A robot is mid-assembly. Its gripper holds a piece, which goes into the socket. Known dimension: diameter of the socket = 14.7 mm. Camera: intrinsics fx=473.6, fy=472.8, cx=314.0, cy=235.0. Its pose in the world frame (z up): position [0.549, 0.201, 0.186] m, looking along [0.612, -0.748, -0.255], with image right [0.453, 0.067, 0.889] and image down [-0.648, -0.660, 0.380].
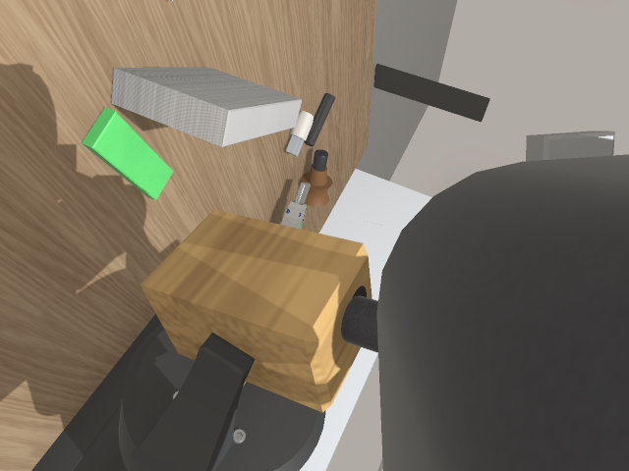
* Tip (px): (351, 318)
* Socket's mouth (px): (356, 309)
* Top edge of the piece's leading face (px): (358, 296)
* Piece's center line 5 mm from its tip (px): (367, 323)
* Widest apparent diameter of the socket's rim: 49 px
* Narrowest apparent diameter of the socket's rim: 16 px
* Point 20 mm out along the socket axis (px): (422, 328)
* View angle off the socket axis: 72°
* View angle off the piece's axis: 68°
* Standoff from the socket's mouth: 1.0 mm
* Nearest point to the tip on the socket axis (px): (359, 310)
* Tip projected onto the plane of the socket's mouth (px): (348, 317)
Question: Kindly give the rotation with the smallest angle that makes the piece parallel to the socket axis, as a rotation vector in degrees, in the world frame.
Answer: [3, 2, -1]
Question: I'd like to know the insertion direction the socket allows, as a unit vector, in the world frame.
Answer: [0.00, -0.25, -0.97]
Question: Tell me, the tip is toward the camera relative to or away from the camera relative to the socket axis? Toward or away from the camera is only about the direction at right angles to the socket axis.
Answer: Toward
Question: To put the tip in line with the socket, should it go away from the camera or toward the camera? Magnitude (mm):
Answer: Away, 5.2 mm
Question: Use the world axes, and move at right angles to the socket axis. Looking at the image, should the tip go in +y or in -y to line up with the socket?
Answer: -y
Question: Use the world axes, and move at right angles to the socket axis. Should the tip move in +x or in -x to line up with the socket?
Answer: +x
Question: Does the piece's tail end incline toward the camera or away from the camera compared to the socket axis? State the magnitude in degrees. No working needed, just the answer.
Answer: Toward, 3°
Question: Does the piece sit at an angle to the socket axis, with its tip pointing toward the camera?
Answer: No
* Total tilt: 3°
